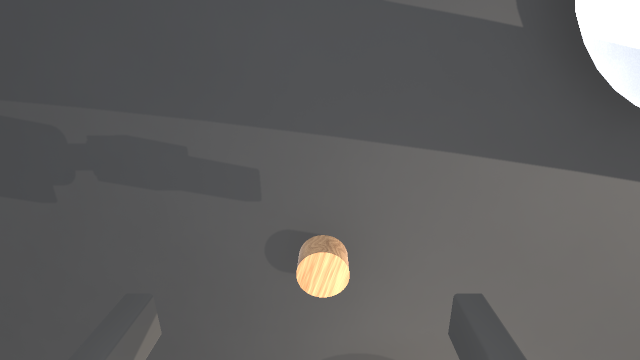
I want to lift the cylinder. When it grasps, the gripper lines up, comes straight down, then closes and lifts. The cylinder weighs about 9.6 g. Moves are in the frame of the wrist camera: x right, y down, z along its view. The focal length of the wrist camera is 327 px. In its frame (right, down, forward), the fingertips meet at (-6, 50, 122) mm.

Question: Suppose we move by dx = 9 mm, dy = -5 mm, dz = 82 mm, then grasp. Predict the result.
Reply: It's held firmly, and lifts cleanly.

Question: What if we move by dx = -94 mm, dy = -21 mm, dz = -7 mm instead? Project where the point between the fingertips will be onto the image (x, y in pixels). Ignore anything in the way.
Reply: (34, 262)

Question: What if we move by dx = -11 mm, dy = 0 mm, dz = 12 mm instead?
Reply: (276, 301)
